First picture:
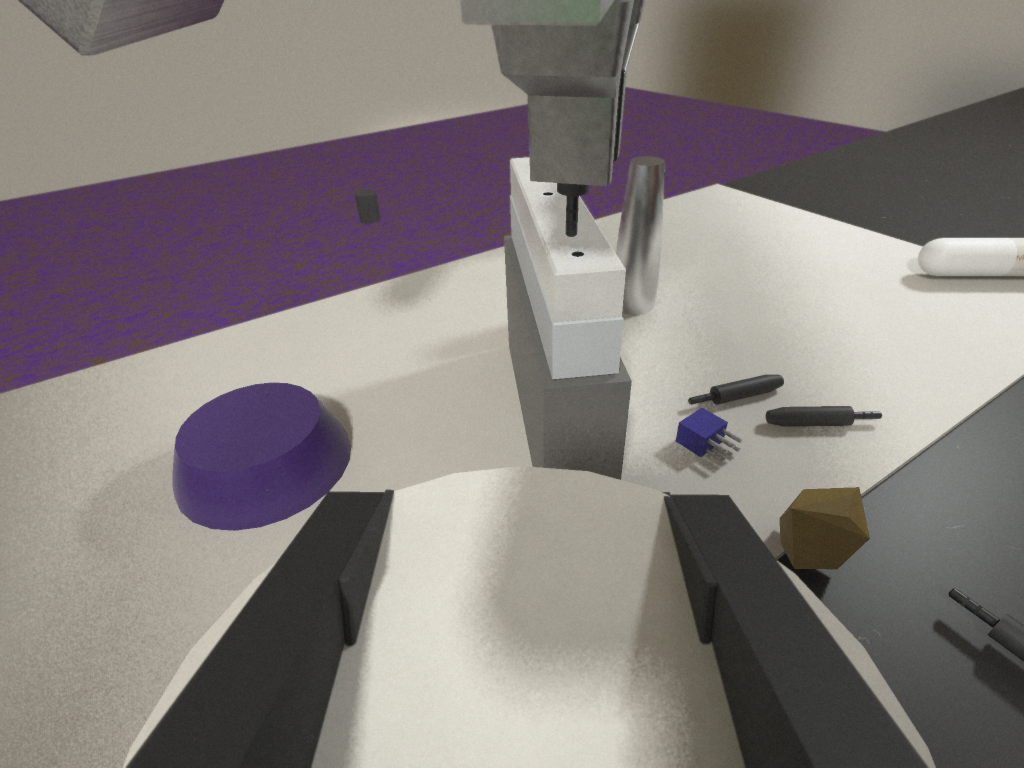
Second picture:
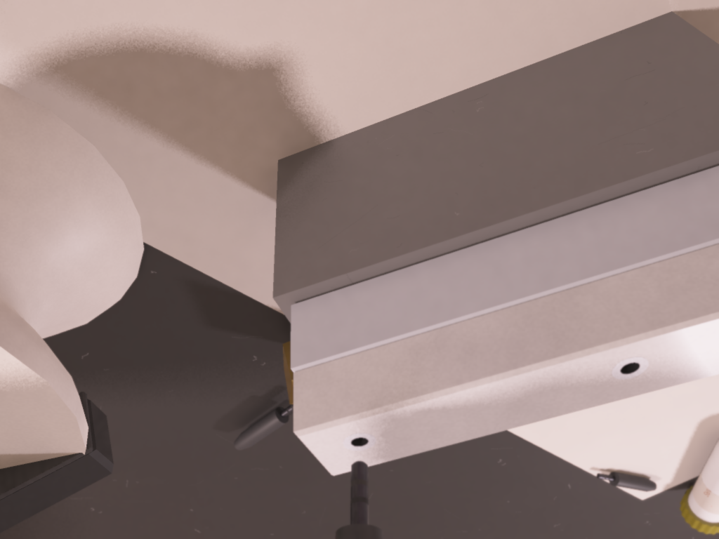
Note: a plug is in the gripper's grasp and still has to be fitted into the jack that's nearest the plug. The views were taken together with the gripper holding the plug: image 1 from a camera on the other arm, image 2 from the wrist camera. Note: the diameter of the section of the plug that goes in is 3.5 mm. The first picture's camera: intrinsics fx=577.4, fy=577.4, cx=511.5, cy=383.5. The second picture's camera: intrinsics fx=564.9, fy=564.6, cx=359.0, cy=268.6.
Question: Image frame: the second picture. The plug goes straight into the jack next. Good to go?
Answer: Not yet. Tilt the plug's tail end 5 deg to the right, pivoting on its tip. Shift the plug 0.2 cm further from the camera. Then guide it straight in.
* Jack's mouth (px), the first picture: x=577, y=254
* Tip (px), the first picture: x=571, y=235
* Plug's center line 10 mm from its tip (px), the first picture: x=572, y=203
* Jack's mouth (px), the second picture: x=359, y=441
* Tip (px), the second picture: x=359, y=463
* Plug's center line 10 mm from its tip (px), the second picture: x=359, y=512
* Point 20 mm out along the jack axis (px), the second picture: x=368, y=536
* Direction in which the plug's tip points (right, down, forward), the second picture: [0.00, -0.70, 0.72]
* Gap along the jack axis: 0.6 cm
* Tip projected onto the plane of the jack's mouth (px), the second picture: x=357, y=437
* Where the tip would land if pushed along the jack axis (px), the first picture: x=570, y=254
